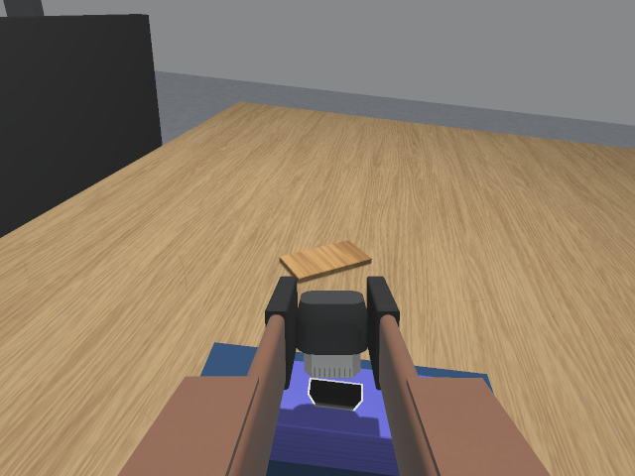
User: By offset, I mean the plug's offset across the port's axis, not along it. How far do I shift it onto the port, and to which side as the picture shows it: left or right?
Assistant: 2 mm to the right
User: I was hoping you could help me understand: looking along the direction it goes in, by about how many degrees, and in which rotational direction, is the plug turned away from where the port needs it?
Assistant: 2° counterclockwise
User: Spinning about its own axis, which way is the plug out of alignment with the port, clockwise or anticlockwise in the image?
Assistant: It's out anticlockwise.
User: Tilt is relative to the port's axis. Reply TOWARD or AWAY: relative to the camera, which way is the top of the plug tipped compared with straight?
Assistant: AWAY
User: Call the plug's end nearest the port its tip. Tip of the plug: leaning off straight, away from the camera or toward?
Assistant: Toward
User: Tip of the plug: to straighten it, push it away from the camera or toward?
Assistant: Away
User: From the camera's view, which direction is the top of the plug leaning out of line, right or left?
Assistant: Left
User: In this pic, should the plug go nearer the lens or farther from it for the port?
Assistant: Farther
